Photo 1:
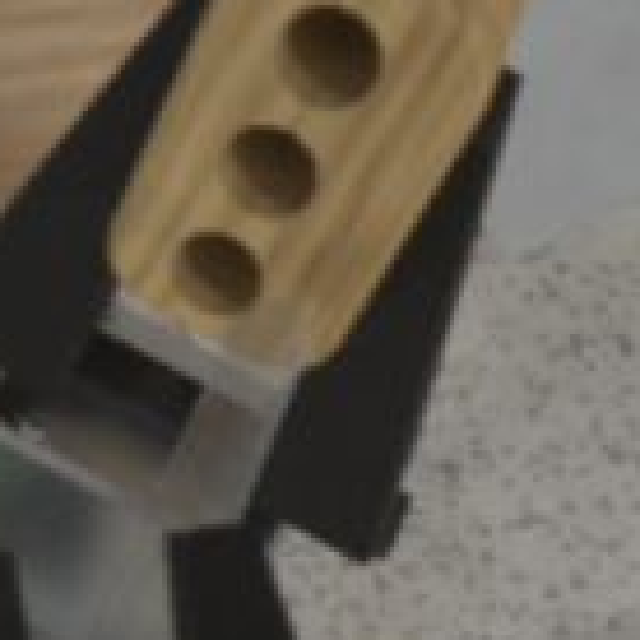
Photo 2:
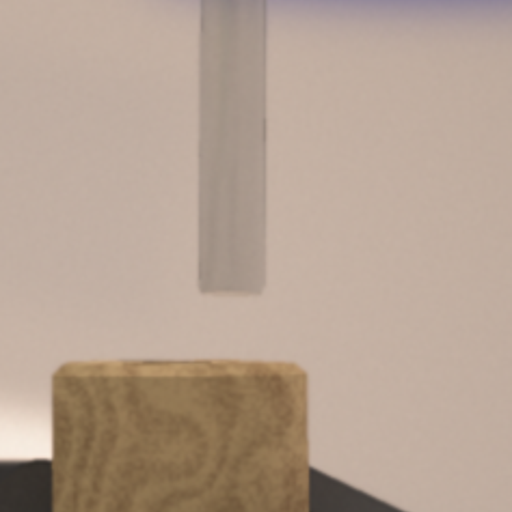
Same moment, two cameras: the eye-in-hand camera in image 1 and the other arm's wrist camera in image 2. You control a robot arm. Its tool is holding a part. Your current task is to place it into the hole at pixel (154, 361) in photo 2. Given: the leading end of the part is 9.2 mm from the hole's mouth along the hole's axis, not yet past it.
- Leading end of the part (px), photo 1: [277, 325]
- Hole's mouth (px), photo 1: [268, 173]
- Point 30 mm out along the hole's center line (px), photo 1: [193, 303]
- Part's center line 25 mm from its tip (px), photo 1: [223, 446]
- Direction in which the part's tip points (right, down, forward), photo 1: [0.33, -0.62, 0.71]
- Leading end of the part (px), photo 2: [231, 294]
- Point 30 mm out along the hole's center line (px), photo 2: [151, 162]
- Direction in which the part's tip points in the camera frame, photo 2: [-0.01, 1.00, -0.03]
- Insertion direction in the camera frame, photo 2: [0.01, 1.00, -0.01]
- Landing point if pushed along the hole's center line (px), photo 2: [231, 362]
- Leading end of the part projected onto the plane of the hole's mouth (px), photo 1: [296, 286]
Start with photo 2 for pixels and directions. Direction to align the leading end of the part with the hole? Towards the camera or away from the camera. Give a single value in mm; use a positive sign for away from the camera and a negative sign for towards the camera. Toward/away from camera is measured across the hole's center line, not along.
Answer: 10.6
